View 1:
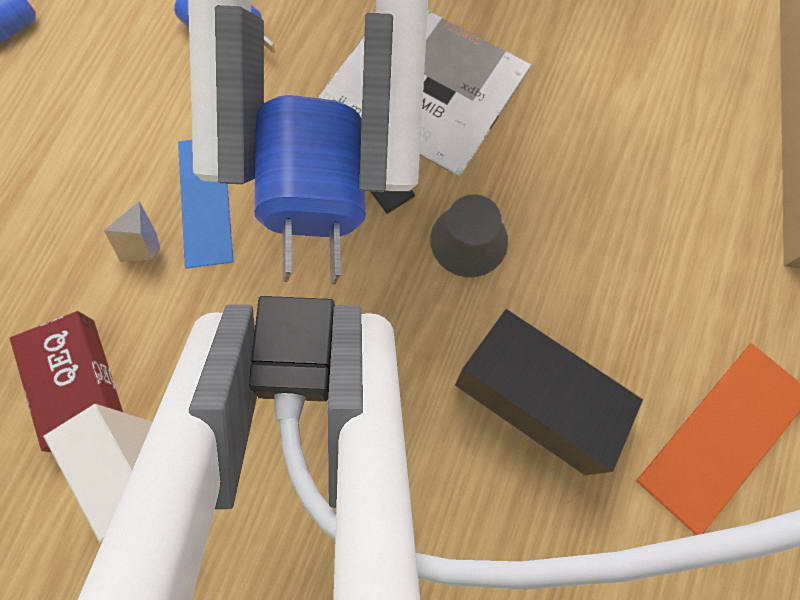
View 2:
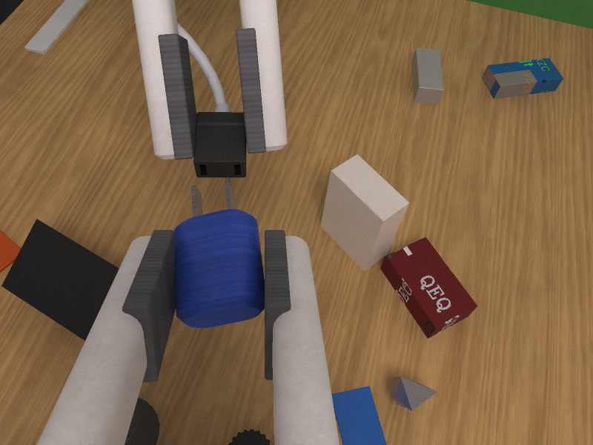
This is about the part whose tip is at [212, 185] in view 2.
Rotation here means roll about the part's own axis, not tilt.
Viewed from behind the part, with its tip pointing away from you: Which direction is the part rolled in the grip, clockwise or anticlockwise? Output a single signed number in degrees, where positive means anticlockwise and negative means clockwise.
16

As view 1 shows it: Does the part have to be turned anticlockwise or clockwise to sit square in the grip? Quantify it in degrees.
16 degrees anticlockwise

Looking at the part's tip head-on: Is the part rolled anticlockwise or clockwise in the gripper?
Clockwise

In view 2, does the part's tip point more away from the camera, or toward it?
Away
